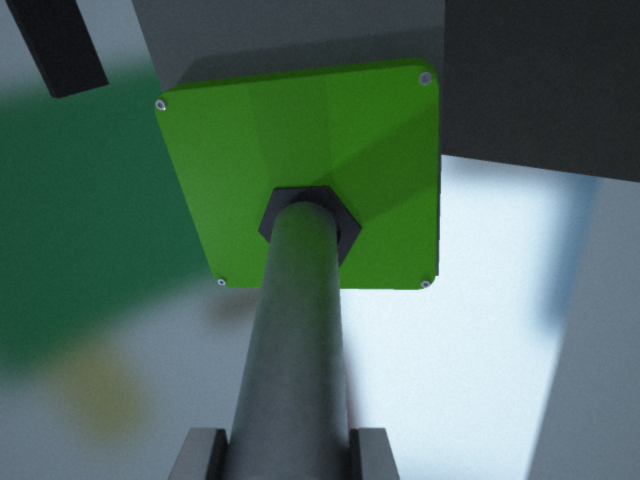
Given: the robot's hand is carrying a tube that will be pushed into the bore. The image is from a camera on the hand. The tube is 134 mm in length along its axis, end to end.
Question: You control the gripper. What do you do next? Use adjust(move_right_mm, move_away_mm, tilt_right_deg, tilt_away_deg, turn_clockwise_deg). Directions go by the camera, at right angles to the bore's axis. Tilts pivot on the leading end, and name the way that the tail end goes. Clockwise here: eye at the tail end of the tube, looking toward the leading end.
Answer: adjust(1.6, 2.9, -9, 6, 0)
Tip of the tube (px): (304, 230)
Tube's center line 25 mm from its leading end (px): (302, 257)
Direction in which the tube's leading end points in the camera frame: [0.00, -0.53, 0.85]
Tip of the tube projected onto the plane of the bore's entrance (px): (306, 225)
